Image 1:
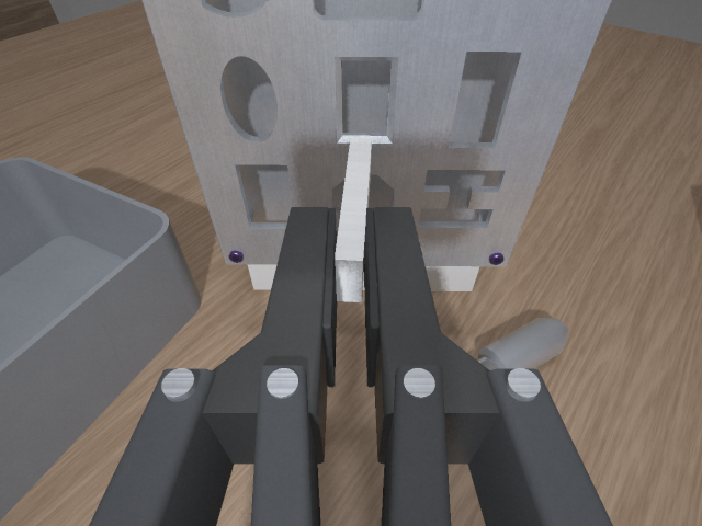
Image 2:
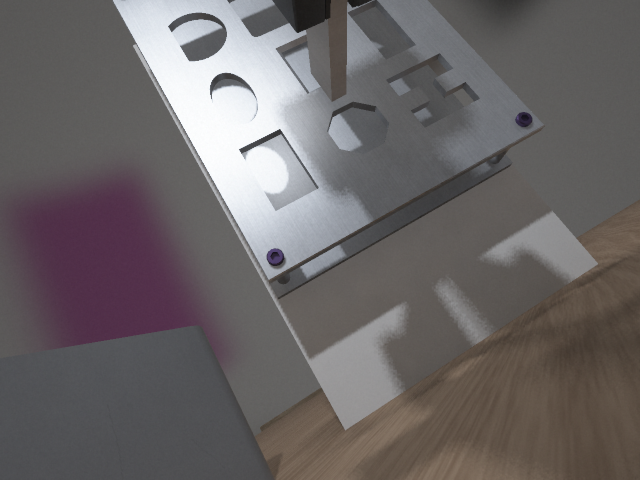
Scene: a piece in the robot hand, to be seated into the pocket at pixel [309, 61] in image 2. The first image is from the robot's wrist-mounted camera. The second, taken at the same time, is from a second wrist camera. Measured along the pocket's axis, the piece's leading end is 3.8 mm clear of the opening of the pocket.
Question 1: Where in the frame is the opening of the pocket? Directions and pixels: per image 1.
(365, 103)
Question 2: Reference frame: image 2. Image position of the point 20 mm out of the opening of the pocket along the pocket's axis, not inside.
(307, 15)
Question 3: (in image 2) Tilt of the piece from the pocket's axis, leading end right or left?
Right
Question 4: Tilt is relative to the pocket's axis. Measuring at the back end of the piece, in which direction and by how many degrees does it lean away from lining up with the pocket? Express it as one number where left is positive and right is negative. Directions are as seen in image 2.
+3°
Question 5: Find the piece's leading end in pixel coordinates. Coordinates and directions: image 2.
(328, 83)
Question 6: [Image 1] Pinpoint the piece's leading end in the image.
(360, 158)
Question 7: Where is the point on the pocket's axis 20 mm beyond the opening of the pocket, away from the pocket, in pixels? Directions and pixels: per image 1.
(366, 142)
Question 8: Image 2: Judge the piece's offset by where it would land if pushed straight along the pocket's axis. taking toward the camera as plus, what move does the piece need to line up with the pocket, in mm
-14 mm
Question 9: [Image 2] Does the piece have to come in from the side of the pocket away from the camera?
No
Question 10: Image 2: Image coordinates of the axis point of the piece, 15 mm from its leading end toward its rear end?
(326, 51)
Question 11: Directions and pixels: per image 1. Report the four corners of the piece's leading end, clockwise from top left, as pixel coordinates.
(350, 136), (371, 137), (370, 179), (350, 178)
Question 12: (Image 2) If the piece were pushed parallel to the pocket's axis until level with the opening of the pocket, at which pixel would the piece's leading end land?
(328, 91)
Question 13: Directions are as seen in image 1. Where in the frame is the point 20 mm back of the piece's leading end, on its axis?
(356, 201)
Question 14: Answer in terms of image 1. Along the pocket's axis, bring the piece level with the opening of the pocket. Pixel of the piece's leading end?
(360, 151)
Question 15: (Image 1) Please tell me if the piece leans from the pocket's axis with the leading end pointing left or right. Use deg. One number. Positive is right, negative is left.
3
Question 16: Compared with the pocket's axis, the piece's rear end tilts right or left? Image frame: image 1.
Left
